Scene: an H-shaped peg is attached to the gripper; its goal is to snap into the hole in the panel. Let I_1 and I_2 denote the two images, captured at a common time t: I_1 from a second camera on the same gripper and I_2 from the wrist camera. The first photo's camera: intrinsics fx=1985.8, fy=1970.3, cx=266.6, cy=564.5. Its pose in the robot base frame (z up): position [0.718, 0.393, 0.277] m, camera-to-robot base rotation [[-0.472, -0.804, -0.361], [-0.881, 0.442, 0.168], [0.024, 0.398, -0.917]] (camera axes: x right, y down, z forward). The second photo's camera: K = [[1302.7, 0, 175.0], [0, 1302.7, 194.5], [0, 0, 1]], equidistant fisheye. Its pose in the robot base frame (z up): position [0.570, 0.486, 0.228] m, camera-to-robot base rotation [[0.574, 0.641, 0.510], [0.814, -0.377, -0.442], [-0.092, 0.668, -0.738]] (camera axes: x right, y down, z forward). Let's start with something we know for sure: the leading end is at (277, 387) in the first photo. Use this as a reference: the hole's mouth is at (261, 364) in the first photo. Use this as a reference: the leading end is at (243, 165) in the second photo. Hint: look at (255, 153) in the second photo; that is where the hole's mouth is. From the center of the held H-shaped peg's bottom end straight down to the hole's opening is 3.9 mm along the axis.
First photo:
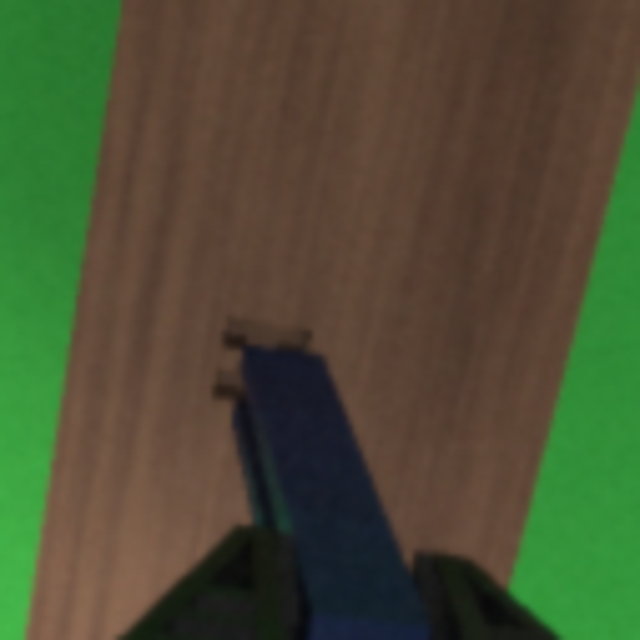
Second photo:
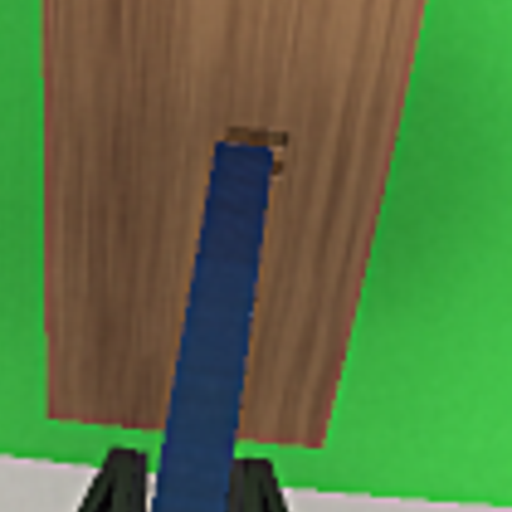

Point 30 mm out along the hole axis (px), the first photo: (269, 471)
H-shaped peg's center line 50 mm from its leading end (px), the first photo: (333, 577)
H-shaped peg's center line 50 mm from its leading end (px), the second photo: (195, 474)
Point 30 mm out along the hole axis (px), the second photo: (244, 312)
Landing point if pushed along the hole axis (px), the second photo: (244, 147)
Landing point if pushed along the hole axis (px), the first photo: (275, 374)
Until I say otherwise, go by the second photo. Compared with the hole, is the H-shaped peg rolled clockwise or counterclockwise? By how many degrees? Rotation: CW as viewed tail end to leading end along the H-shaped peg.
Counterclockwise, 1.4°
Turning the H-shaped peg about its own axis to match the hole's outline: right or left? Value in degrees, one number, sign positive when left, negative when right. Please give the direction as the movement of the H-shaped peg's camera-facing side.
-1.4
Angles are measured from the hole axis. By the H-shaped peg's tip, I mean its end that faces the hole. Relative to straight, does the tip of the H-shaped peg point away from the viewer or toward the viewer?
toward
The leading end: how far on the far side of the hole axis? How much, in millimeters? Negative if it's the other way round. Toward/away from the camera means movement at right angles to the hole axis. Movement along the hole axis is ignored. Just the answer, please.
-0.9
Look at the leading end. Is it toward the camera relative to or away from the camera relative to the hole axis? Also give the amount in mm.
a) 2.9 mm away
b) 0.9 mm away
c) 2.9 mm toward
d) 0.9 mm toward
d
